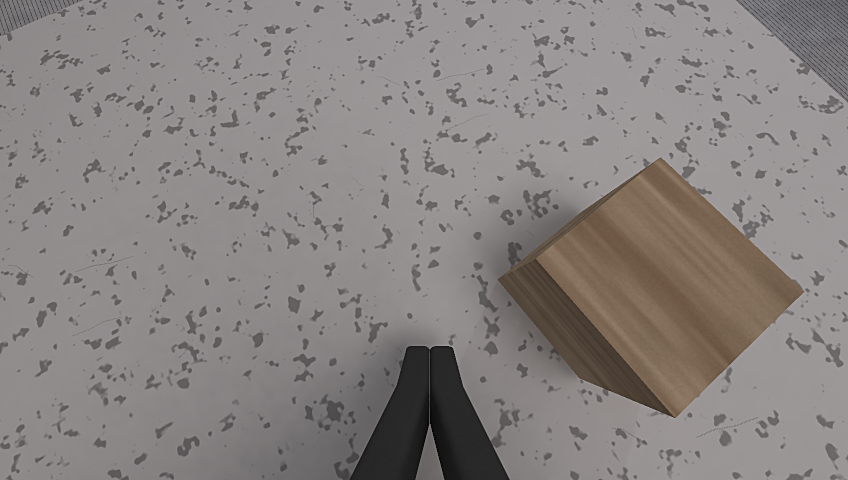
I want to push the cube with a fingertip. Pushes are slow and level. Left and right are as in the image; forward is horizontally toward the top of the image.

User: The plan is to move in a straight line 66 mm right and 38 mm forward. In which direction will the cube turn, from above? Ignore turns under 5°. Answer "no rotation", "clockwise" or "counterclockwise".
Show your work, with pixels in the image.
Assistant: The push goes from (429, 368) to (588, 270).
In the image, it goes mostly right.
The center of mass is at (614, 284). Projected to the push's height, it's at (600, 286).
The push's line passes above the center of mass.
Pushing right, above the center of mass, turns it clockwise.
Answer: clockwise

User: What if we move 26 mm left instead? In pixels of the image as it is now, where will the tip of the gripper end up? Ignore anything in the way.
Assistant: (363, 367)

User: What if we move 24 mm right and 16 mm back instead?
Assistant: (492, 413)
